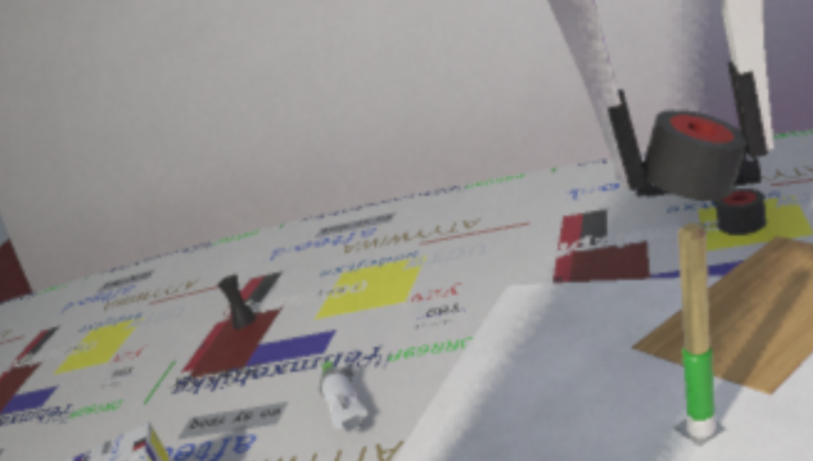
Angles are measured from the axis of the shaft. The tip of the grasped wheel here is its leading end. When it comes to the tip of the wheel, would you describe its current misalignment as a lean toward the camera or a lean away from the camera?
Toward
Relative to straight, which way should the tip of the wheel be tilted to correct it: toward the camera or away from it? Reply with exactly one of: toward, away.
away
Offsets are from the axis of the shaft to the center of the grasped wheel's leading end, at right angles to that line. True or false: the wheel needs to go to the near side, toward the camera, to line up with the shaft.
True
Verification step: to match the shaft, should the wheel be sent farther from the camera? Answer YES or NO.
NO
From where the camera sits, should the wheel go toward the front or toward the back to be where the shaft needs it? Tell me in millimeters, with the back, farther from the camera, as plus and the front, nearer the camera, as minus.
-6 mm
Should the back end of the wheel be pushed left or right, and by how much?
Left, 17°
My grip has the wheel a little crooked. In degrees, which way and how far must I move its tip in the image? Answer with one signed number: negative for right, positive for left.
-17°
